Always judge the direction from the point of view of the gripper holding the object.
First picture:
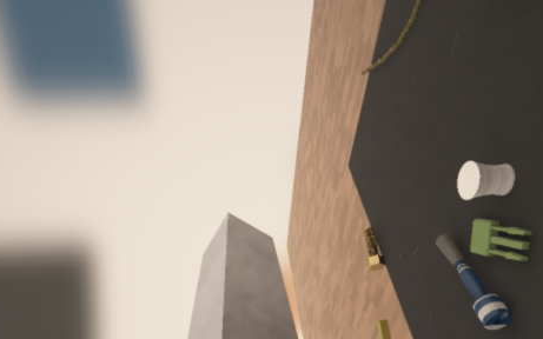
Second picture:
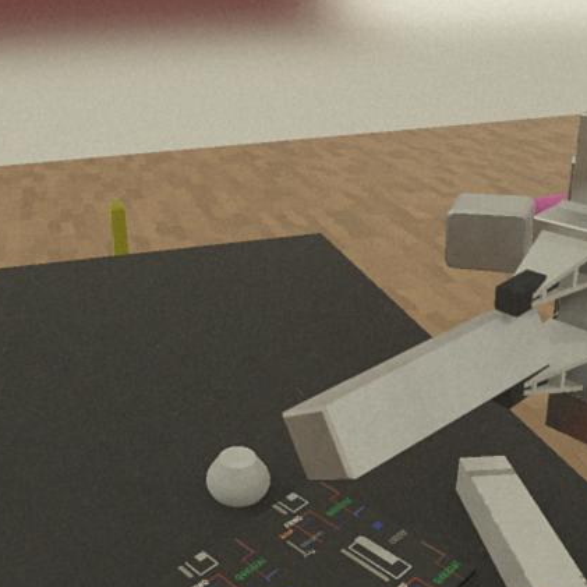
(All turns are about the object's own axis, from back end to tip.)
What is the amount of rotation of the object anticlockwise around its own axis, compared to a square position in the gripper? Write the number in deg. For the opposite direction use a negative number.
-32
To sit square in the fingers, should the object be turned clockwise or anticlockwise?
anticlockwise
